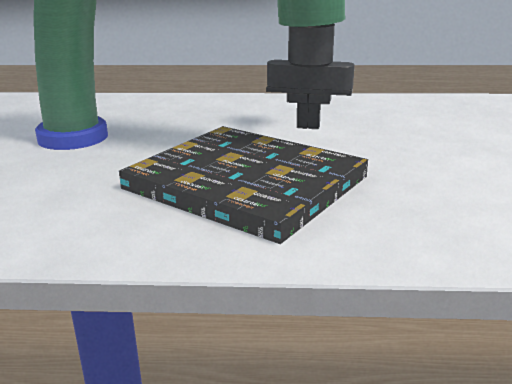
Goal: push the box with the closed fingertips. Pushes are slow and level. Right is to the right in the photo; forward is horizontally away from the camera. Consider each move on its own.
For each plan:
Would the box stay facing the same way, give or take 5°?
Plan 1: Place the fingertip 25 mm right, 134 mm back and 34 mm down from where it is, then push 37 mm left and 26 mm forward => Yes
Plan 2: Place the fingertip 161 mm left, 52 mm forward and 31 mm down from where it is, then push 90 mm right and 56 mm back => No
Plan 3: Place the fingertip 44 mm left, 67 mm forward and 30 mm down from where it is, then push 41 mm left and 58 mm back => No
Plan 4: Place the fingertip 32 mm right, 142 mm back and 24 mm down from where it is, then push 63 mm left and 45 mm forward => Yes
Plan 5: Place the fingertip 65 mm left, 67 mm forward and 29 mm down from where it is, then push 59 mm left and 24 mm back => No
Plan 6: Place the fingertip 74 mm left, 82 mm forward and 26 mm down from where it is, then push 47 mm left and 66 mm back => No
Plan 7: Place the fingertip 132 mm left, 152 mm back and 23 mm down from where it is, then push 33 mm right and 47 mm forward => Yes
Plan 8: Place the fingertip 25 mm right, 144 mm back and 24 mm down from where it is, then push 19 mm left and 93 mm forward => No
